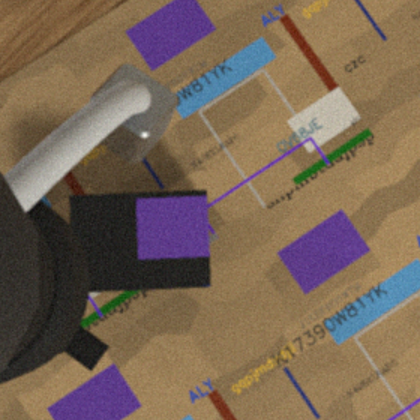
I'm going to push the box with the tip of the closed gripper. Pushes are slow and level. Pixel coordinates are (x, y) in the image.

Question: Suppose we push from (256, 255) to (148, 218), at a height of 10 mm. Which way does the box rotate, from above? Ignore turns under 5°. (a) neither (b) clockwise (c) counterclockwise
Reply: c
